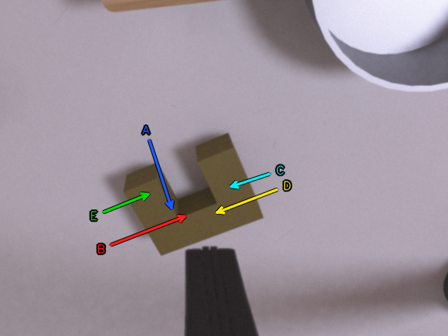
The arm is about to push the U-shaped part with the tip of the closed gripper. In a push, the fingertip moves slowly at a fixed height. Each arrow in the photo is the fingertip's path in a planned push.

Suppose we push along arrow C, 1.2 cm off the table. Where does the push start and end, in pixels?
From [269, 173] to [231, 186]

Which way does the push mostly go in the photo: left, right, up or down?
left

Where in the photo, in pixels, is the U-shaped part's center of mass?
[195, 199]

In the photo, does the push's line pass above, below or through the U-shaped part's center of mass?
Through it

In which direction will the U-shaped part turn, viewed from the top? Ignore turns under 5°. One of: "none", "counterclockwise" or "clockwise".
none
